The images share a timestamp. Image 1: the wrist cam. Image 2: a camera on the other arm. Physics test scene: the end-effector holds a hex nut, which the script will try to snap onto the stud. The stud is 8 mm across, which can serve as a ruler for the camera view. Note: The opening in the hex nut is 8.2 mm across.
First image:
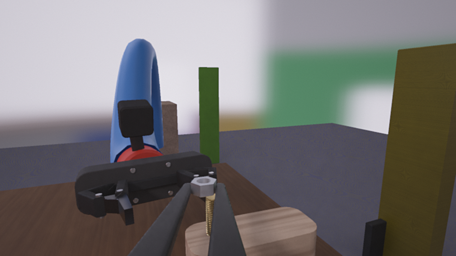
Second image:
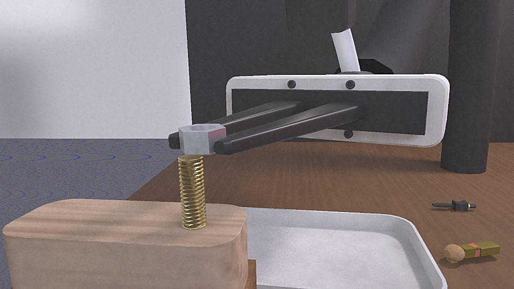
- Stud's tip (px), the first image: [212, 196]
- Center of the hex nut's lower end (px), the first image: [203, 192]
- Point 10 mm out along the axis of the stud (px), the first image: [212, 179]
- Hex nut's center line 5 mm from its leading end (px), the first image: [203, 183]
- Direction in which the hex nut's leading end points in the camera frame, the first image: [0.00, 0.99, 0.15]
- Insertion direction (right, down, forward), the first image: [0.00, 0.98, 0.18]
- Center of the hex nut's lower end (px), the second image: [203, 149]
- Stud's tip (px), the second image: [190, 156]
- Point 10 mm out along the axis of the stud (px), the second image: [188, 125]
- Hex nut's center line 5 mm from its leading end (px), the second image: [202, 133]
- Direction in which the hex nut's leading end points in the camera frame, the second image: [0.04, 0.97, 0.24]
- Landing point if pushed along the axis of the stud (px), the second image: [203, 158]
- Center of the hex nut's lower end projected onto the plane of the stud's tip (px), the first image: [204, 196]
